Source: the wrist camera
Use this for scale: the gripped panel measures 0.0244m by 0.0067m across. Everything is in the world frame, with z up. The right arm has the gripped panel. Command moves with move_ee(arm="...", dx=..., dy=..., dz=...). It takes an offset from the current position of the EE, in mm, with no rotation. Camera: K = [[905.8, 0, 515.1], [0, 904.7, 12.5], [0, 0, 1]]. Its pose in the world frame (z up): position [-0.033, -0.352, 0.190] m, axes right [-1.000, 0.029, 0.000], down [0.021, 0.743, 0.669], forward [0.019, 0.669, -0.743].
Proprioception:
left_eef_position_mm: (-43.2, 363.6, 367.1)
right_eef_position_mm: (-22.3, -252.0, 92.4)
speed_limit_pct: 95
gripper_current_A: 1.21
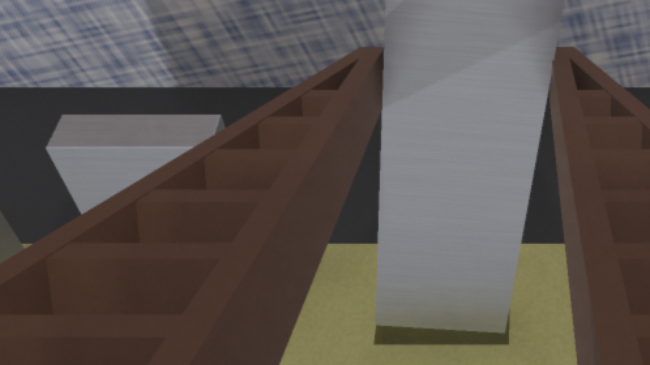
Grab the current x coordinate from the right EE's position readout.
-22.3
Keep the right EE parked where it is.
move_ee(arm="right", dx=0.0, dy=0.0, dz=0.0)
